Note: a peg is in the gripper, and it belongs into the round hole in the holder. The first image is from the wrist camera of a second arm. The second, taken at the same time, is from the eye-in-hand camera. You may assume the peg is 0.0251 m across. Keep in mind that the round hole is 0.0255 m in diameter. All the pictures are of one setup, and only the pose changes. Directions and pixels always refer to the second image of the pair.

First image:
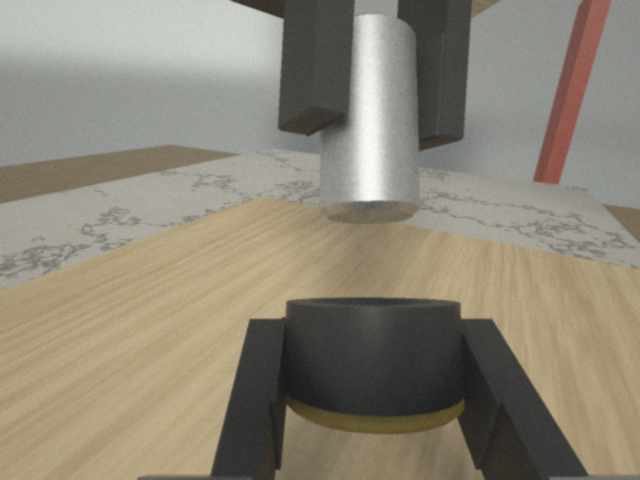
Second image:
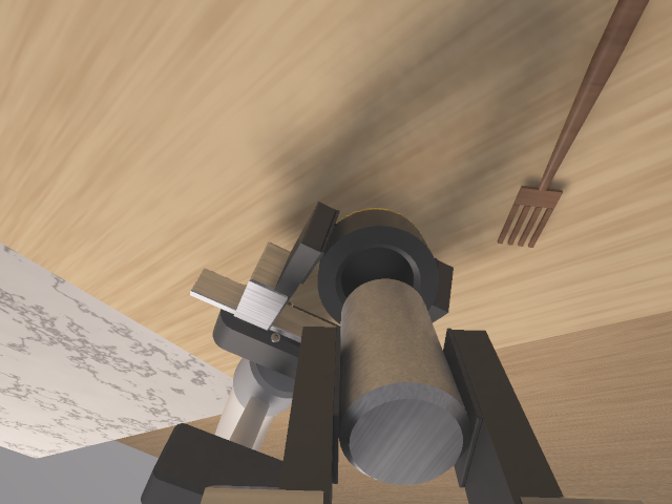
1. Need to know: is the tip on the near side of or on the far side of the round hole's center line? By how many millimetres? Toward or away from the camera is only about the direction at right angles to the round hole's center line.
0 mm

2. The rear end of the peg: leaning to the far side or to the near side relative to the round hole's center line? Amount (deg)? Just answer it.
0 degrees

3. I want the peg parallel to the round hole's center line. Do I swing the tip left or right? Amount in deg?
0 degrees

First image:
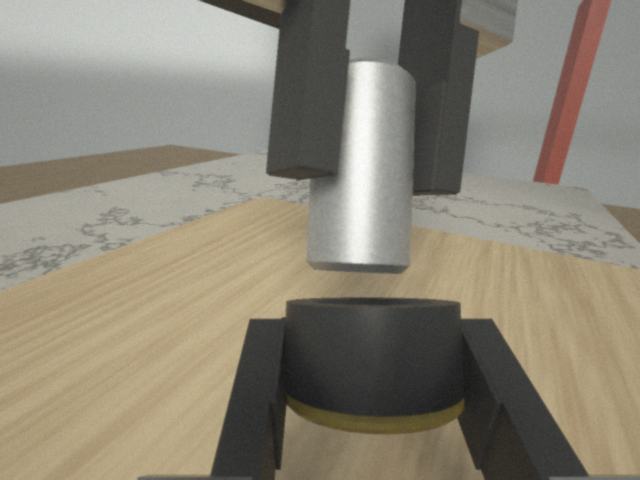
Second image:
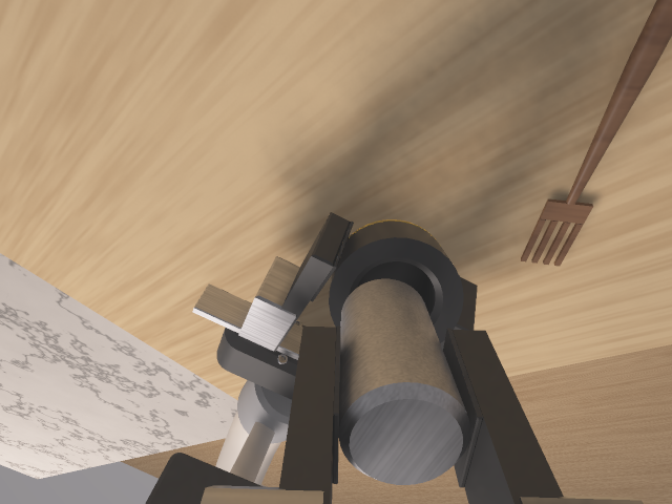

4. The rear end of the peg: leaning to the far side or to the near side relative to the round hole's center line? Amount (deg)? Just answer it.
3 degrees to the far side

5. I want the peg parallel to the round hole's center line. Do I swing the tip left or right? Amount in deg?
1 degree right

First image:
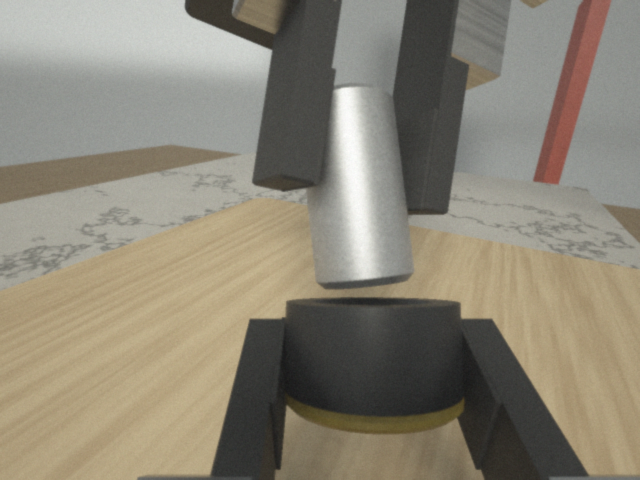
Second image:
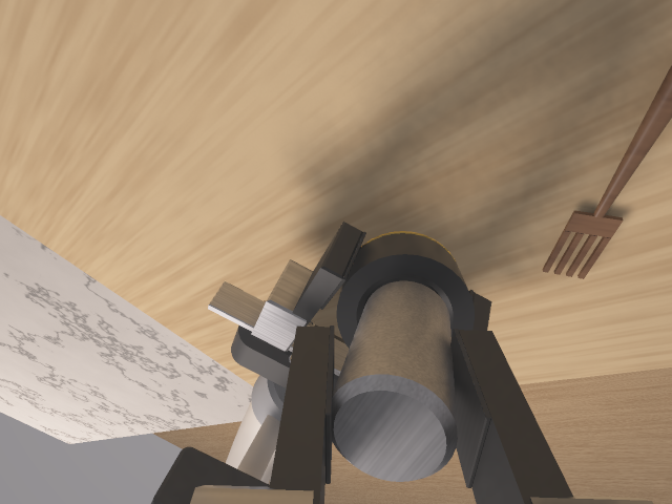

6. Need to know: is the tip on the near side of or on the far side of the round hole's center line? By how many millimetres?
2 mm to the near side

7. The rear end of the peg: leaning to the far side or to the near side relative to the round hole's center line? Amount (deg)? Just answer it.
2 degrees to the near side

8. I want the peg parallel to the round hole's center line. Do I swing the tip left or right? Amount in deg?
6 degrees left

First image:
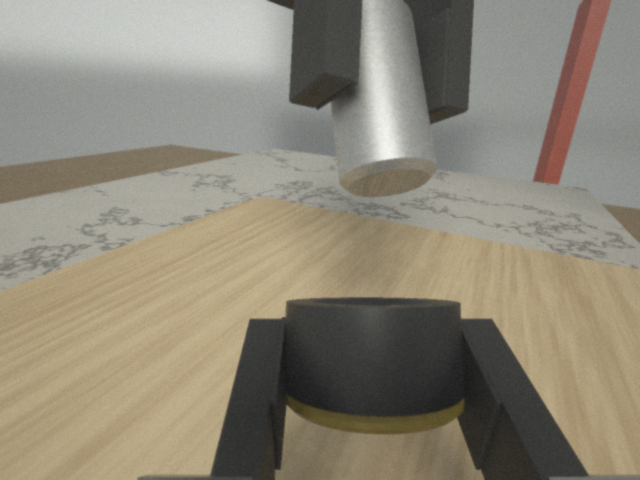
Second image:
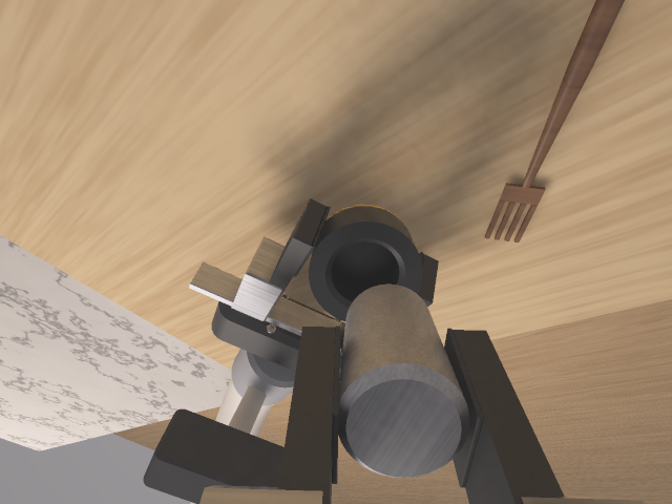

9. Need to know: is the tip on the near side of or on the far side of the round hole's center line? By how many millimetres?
2 mm to the far side

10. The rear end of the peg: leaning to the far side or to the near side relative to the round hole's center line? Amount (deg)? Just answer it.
8 degrees to the near side

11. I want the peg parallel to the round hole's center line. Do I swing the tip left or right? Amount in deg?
1 degree left

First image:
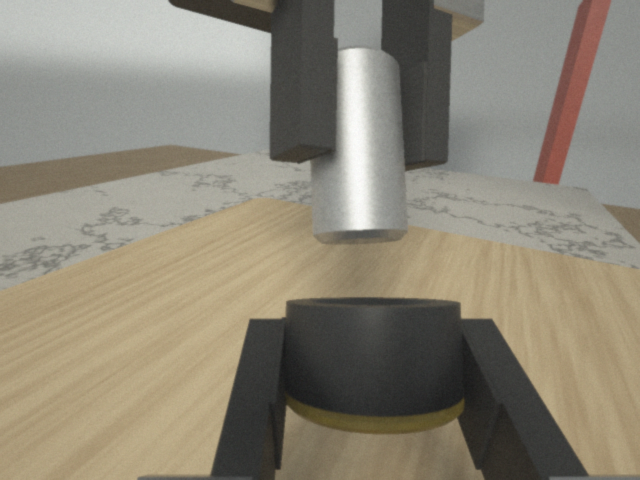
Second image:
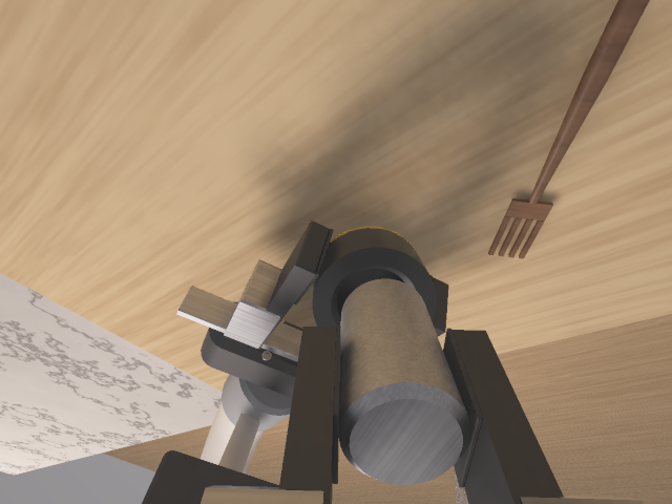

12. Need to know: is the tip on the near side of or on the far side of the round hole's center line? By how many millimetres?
5 mm to the near side

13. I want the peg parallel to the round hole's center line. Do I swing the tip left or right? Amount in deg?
2 degrees left
